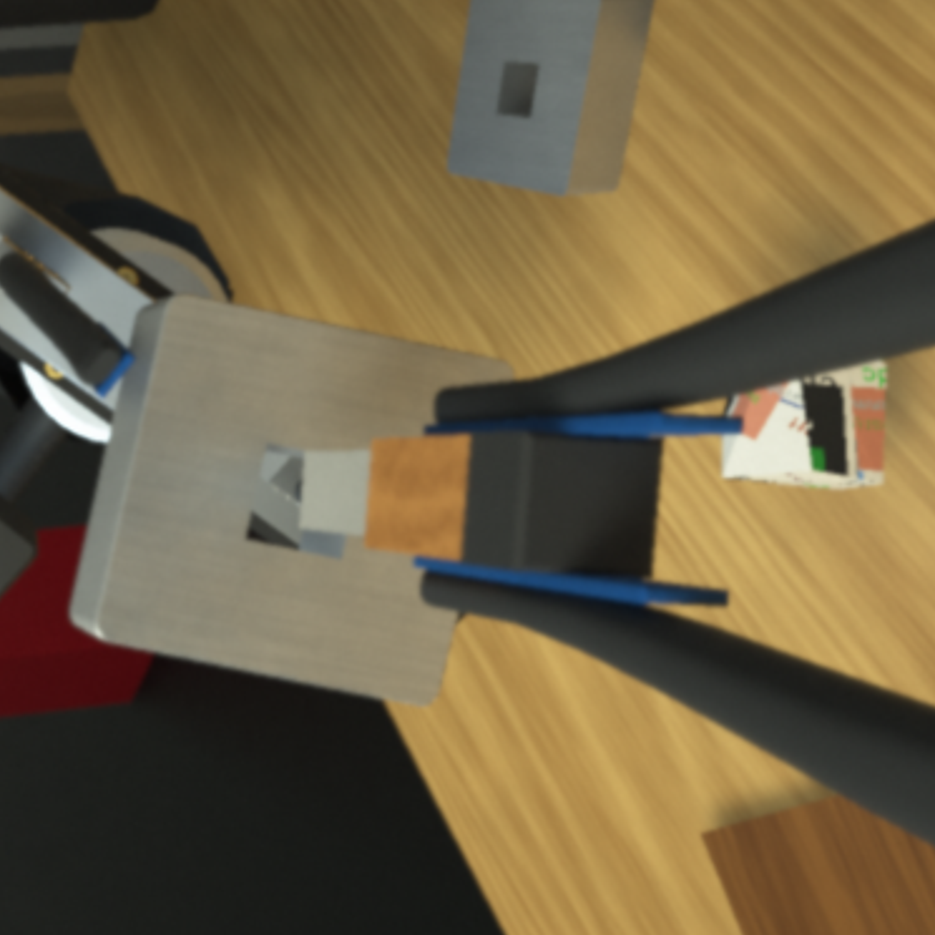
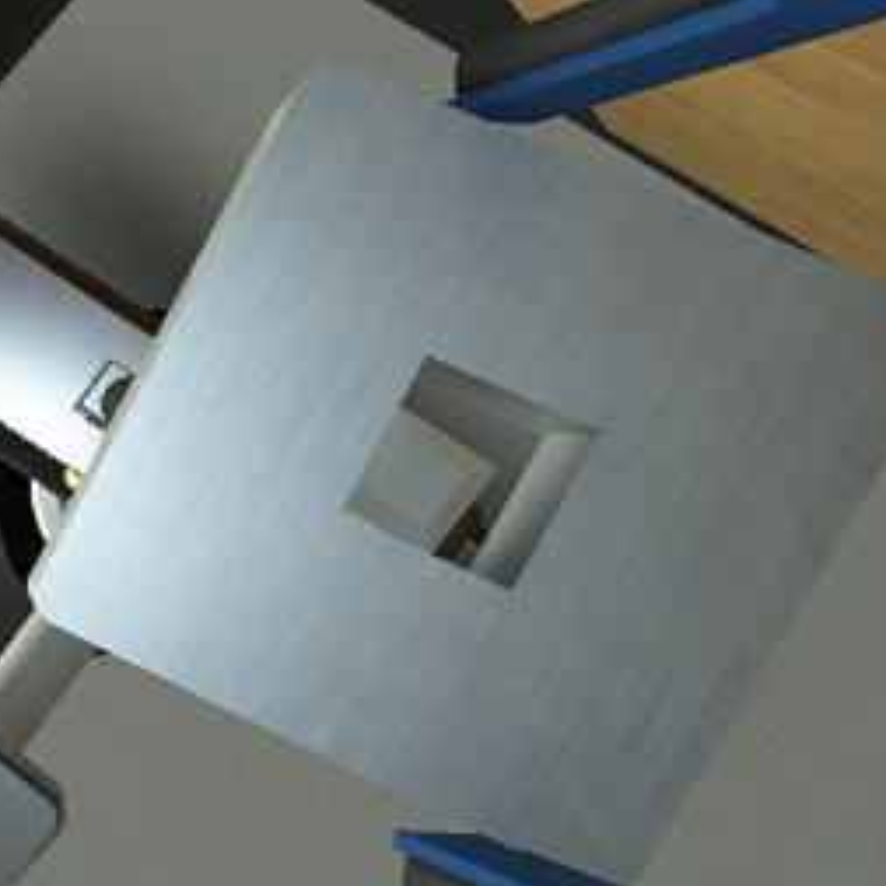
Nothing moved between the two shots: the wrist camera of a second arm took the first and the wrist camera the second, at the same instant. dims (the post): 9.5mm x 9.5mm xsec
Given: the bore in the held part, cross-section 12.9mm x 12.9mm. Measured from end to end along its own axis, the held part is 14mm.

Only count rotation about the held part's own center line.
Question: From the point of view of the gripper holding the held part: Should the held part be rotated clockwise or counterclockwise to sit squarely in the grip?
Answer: counterclockwise
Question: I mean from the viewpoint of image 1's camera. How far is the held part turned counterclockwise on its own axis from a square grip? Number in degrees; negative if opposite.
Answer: 24
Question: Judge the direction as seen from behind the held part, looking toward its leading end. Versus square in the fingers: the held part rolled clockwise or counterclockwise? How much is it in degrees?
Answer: clockwise, 24°
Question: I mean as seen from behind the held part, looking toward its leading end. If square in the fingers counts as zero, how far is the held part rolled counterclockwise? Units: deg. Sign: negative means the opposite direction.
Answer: -24
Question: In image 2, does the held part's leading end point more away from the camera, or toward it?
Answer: away
